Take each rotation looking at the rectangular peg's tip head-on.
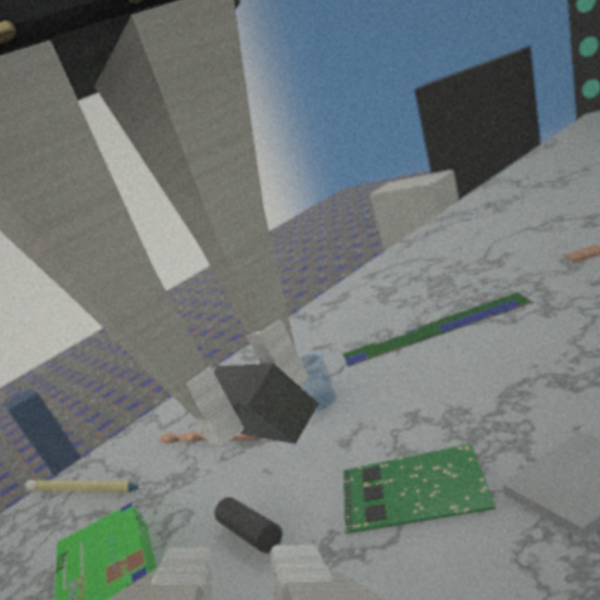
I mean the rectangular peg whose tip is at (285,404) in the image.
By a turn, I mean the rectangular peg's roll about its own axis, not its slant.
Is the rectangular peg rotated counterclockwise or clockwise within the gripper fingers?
counterclockwise
